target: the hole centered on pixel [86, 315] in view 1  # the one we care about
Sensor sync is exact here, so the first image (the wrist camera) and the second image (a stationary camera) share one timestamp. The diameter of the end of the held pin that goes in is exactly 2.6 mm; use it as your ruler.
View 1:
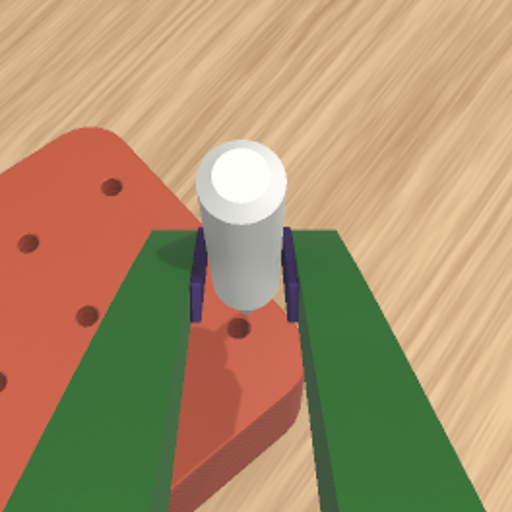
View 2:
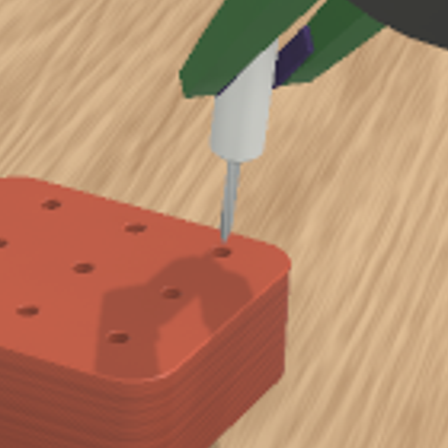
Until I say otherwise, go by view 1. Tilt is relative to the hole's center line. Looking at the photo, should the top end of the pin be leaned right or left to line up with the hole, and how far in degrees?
Right, 3°
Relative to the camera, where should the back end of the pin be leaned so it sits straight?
Away from the camera
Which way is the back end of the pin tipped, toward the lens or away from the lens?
Toward the lens
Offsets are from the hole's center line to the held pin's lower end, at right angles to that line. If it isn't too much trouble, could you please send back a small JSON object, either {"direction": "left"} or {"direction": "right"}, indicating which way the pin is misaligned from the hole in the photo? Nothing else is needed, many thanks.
{"direction": "right"}
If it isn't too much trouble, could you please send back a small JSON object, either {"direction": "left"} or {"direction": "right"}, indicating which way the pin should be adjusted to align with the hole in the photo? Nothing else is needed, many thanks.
{"direction": "left"}
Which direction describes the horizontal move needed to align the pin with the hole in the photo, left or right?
Left
